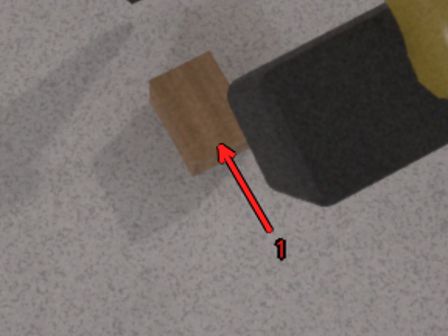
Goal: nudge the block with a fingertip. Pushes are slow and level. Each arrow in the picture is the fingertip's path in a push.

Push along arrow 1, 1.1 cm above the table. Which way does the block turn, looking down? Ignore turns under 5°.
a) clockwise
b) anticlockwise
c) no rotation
c
